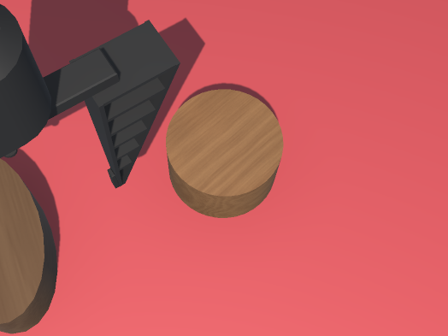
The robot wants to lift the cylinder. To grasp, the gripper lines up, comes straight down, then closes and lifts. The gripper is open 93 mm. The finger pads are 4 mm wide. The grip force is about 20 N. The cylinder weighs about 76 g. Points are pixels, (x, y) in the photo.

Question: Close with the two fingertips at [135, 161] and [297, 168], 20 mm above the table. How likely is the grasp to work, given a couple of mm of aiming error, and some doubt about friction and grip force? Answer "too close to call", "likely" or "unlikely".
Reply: likely
